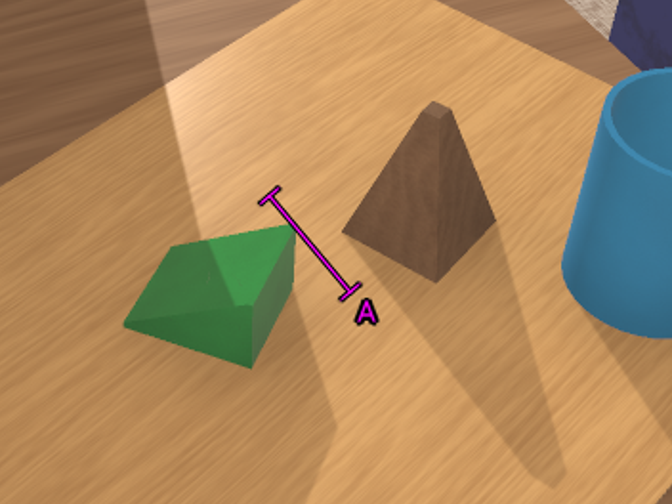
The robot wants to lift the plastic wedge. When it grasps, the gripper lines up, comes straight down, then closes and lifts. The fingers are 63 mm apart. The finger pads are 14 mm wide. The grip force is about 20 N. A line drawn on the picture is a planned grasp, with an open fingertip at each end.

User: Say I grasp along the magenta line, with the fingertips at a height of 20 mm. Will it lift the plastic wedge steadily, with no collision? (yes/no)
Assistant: no
